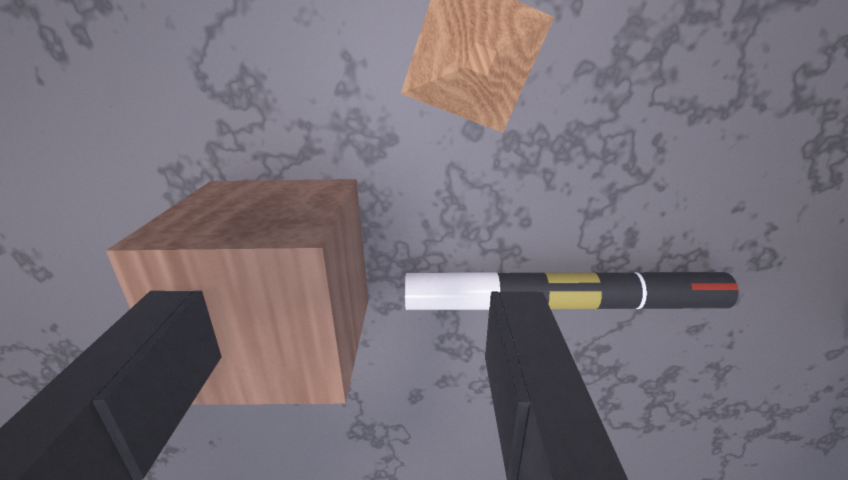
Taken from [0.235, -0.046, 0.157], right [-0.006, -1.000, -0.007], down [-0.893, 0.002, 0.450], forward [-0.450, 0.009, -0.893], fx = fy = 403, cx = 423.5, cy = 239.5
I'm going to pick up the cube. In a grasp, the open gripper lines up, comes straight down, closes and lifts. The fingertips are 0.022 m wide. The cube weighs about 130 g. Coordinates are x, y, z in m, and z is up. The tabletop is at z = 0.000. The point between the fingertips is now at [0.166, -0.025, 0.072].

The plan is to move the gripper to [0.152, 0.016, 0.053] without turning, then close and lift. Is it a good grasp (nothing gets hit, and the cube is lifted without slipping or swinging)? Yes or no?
Yes

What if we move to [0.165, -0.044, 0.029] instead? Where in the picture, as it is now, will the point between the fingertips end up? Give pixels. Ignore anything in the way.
[422, 252]

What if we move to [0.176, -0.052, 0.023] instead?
[443, 217]

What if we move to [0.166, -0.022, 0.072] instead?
[337, 324]

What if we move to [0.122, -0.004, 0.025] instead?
[327, 337]

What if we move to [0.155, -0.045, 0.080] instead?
[422, 379]

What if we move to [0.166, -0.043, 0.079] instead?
[417, 342]
